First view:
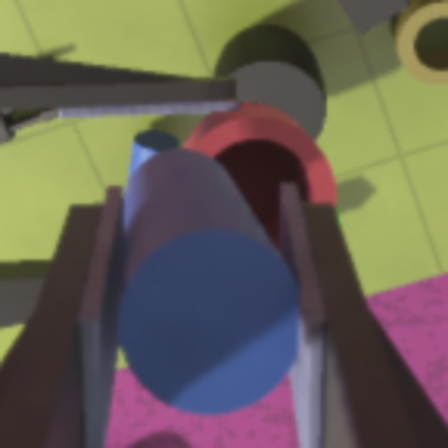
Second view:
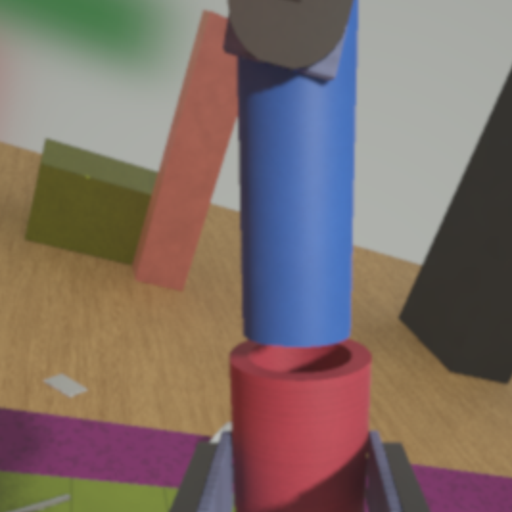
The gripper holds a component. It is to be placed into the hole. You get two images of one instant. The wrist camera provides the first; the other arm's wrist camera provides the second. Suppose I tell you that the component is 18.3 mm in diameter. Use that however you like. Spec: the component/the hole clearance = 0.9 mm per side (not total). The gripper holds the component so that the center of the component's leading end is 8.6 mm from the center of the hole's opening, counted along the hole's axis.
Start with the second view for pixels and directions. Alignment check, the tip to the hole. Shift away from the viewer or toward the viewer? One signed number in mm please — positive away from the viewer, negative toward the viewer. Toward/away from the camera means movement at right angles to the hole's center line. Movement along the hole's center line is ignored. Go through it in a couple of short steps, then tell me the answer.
Tip at (296, 332), hole at (300, 354)
Gap along the axis ≈ 8.6 mm
Pushed straight in, it lands at (296, 379)
Its miss has a component of 25.2 px toward the viewer
Scale that way ≈ 1.97 px/mm
Offset = 25.2 / 1.97 = 12.8 mm
Answer: 12.8
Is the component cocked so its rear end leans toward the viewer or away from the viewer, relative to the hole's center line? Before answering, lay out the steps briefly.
If it were straight, the component would be seen about 72° from end-on
It's seen about 76° from end-on
Its rear end leans 76 - 72 = 4° away from the viewer, so its tip points toward the viewer
Answer: Away
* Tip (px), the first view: (180, 204)
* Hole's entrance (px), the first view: (256, 196)
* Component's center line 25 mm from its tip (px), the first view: (188, 234)
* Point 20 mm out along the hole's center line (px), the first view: (263, 218)
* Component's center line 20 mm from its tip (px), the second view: (296, 212)
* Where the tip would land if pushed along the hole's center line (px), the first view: (181, 195)
